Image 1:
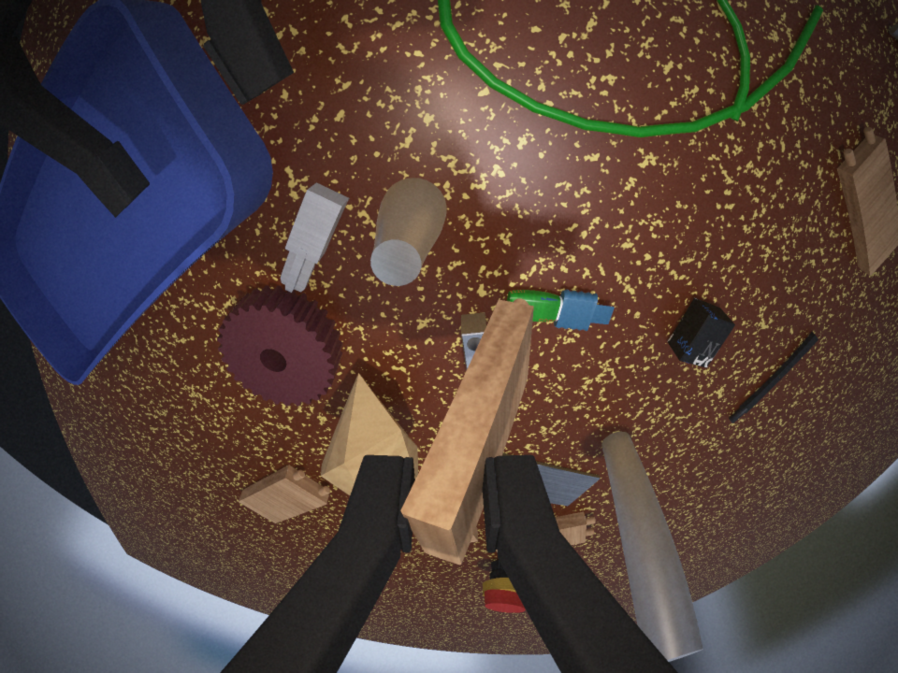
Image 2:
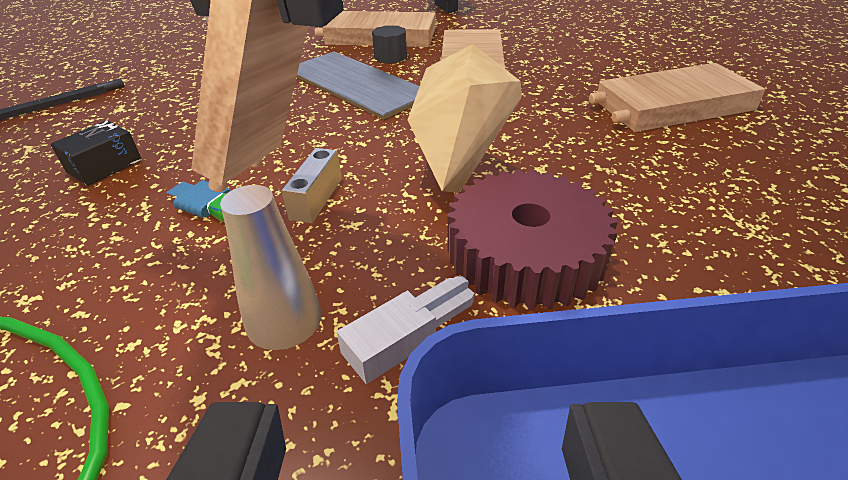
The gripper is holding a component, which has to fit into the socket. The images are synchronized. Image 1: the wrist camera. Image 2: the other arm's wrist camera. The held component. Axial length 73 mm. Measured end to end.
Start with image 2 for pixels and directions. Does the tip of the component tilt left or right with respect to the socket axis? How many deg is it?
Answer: 21.7° left

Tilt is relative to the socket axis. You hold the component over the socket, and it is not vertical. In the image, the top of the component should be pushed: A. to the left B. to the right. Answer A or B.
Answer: A

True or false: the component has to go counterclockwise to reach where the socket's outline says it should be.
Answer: True.

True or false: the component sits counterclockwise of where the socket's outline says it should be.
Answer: False.

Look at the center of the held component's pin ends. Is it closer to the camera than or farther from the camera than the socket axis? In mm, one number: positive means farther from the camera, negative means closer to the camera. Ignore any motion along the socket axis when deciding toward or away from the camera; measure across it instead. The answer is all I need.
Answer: -9

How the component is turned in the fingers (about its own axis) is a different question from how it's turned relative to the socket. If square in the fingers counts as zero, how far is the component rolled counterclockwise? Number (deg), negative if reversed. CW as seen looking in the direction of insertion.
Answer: 5.3

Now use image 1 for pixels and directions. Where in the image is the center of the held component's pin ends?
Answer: [520, 327]

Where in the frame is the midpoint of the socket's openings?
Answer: [477, 365]

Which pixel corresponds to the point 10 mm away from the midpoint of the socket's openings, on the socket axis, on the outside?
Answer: [479, 382]

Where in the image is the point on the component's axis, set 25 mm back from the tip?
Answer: [498, 385]

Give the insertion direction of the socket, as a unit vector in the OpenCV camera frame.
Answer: [0.02, -0.58, 0.81]

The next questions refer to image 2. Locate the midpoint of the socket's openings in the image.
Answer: [310, 168]

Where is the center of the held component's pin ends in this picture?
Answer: [236, 175]

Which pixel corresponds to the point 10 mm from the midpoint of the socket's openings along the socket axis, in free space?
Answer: [305, 144]

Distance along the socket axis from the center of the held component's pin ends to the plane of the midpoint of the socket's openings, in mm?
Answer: 9 mm

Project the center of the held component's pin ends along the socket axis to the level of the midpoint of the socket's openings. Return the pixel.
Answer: [242, 197]

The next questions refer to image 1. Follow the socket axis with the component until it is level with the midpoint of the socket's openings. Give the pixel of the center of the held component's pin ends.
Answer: [516, 313]
